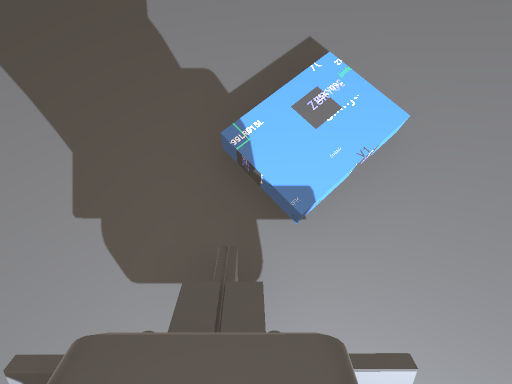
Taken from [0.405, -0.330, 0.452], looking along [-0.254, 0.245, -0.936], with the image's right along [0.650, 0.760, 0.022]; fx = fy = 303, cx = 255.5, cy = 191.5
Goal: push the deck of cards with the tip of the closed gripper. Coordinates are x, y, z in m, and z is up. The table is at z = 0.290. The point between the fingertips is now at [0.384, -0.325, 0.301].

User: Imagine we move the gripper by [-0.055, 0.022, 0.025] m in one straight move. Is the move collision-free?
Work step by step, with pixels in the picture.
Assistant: Path of the gripper's tip: [228, 263] to [189, 135]
Height above the table: 0.011 m to 0.036 m
Nothing is in the way.
Answer: Yes

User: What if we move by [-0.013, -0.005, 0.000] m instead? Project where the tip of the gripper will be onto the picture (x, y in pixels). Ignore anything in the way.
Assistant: [203, 250]

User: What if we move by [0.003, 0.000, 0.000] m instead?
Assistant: [232, 268]

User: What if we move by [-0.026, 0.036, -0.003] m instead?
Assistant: [250, 184]
